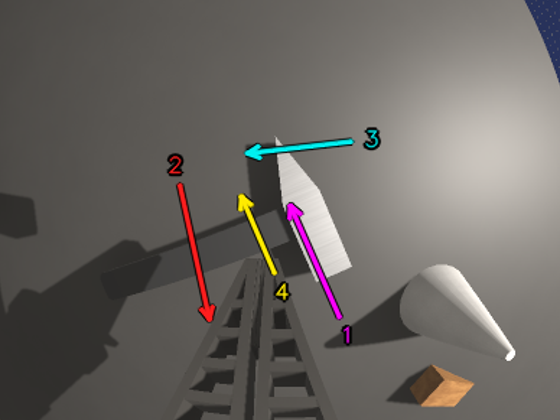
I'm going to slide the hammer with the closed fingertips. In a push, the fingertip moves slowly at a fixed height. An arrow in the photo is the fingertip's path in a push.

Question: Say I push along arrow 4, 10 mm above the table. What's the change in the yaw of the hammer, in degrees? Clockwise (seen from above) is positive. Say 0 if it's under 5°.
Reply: 48
